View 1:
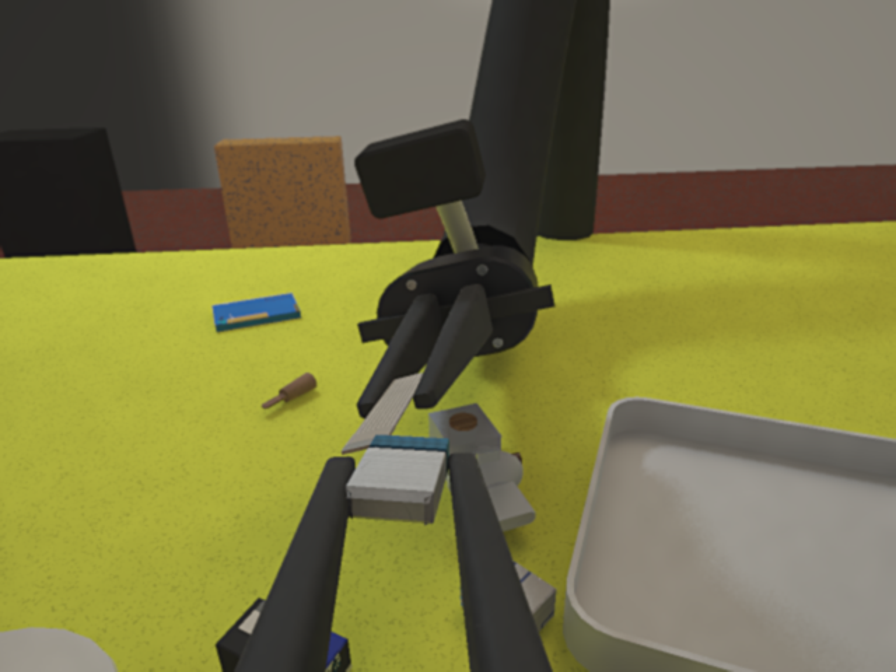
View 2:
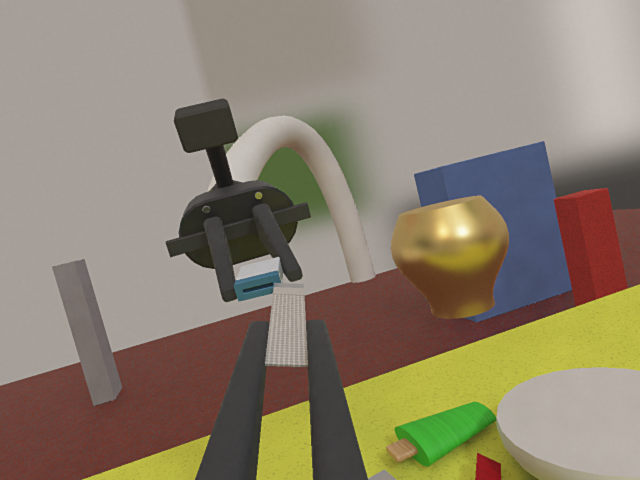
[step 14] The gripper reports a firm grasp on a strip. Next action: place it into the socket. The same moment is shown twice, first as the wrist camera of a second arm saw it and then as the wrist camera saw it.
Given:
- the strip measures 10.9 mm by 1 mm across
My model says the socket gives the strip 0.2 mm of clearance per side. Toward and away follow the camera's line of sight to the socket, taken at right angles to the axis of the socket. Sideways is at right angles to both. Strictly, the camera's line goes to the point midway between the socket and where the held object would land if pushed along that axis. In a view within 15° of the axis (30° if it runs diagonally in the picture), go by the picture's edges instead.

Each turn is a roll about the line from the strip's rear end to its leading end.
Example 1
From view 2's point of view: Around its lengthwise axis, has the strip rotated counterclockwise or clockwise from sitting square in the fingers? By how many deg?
Clockwise, 4 degrees
